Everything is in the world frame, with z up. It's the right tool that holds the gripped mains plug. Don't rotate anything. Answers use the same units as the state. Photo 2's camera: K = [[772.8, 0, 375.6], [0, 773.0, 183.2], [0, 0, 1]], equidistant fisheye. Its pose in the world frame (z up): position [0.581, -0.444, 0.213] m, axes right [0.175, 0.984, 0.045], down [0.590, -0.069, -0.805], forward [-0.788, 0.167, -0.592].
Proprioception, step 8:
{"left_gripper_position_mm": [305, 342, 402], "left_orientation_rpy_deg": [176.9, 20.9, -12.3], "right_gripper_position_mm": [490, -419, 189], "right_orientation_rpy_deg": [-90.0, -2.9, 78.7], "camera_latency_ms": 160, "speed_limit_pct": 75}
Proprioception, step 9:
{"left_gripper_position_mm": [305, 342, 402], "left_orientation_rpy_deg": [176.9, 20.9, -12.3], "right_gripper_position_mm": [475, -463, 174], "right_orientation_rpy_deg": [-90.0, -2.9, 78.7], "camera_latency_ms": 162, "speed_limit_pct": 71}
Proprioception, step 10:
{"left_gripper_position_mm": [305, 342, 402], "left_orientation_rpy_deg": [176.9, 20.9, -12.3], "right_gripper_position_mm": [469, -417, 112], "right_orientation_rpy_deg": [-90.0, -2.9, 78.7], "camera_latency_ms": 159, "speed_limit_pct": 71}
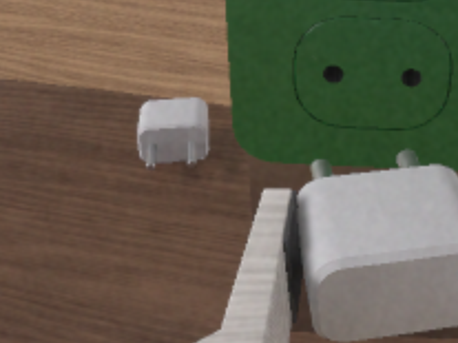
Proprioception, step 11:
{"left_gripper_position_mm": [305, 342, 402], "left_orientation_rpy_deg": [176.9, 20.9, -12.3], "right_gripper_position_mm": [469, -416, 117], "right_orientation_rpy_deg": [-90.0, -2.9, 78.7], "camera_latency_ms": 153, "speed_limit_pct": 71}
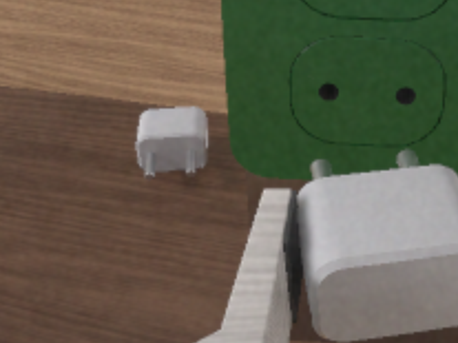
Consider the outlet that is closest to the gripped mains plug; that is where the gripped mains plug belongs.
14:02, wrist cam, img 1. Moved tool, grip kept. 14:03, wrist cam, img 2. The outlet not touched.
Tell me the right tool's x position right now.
469
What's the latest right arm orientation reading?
[-90.0, -2.9, 78.7]
